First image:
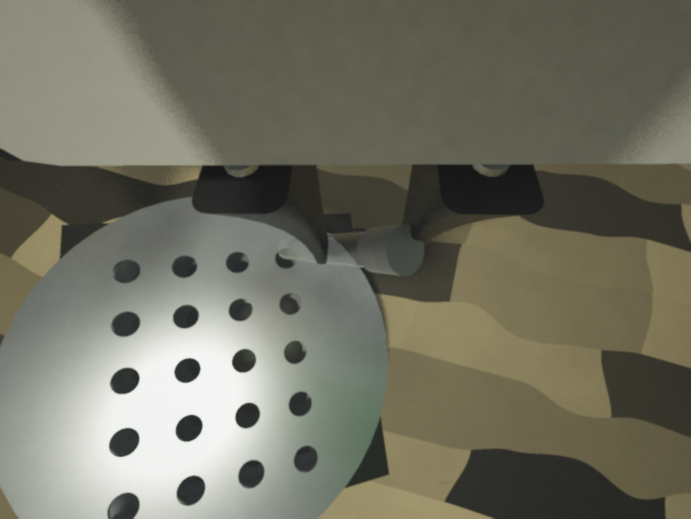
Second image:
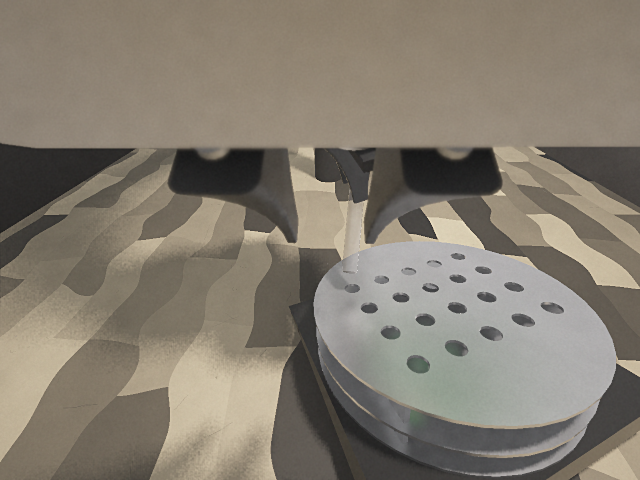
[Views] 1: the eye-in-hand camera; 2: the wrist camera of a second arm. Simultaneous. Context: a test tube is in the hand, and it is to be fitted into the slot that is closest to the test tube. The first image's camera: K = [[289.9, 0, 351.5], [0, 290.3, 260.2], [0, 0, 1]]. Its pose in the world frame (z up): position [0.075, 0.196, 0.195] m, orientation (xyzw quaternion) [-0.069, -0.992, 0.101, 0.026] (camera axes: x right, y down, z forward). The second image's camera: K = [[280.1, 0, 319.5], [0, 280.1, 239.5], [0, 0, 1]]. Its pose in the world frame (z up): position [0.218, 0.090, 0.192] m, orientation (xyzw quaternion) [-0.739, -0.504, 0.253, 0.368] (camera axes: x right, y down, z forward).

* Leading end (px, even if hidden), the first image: [287, 248]
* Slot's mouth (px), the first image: [285, 258]
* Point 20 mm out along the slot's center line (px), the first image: [287, 248]
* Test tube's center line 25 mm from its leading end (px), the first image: [309, 248]
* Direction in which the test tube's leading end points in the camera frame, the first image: [-0.55, -0.04, 0.84]
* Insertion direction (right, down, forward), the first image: [-0.25, 0.23, 0.94]
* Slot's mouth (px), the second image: [352, 288]
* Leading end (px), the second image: [349, 272]
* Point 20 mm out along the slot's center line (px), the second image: [351, 263]
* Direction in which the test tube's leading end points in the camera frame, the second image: [-0.09, 0.99, 0.06]
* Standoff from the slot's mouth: 13.7 mm
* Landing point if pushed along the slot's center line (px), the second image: [350, 288]
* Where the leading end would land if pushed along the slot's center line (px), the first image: [286, 255]
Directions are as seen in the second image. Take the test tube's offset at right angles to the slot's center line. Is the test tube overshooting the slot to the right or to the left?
left
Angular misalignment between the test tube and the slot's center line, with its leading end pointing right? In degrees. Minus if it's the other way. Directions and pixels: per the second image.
-8
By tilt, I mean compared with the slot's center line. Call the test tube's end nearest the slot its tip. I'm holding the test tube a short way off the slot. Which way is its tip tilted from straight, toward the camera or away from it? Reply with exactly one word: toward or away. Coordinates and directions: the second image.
toward
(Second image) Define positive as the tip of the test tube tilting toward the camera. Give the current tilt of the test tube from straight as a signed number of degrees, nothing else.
23
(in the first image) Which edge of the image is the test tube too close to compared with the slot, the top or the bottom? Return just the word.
top
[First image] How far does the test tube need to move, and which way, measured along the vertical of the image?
1.6 mm toward the bottom
